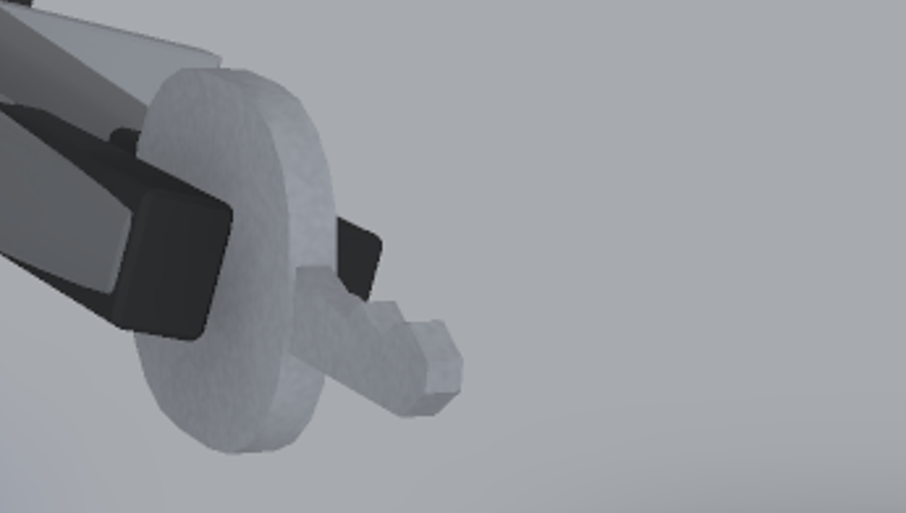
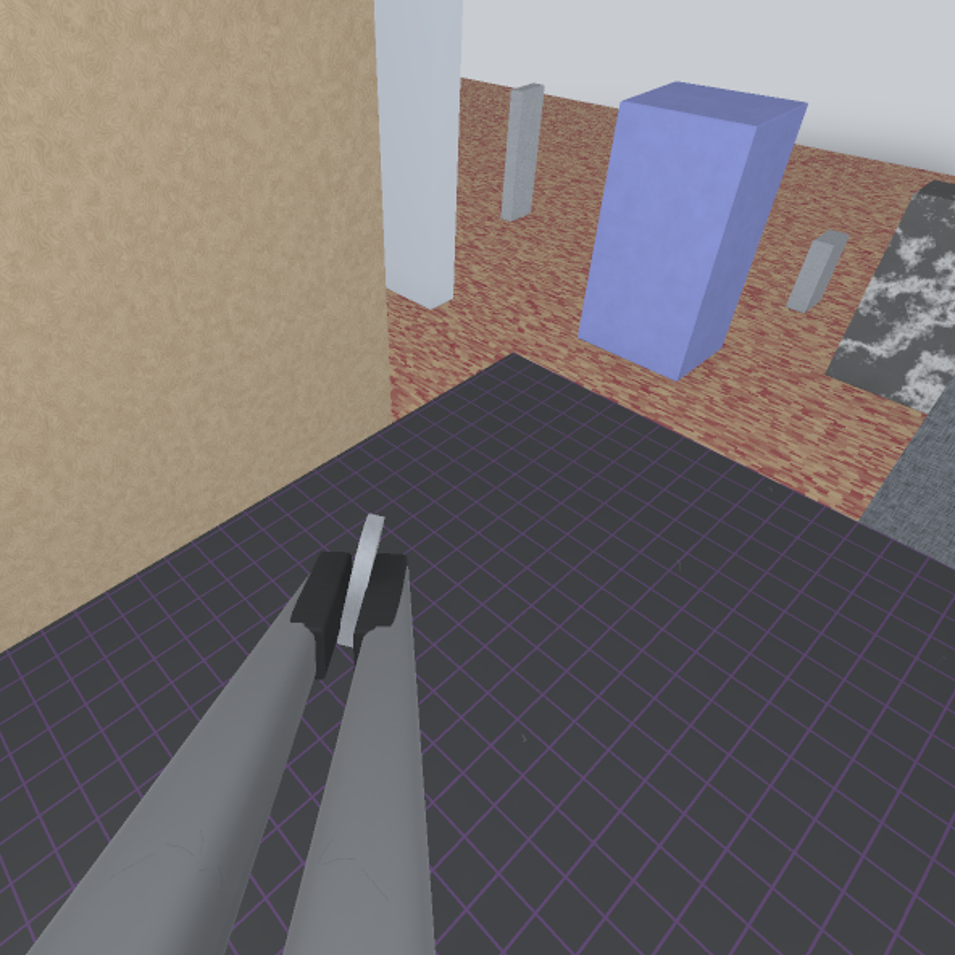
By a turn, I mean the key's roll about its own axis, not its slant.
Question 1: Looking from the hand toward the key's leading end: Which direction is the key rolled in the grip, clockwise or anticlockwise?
clockwise

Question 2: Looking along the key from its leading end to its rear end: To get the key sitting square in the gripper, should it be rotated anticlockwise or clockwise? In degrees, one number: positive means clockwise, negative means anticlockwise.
+12
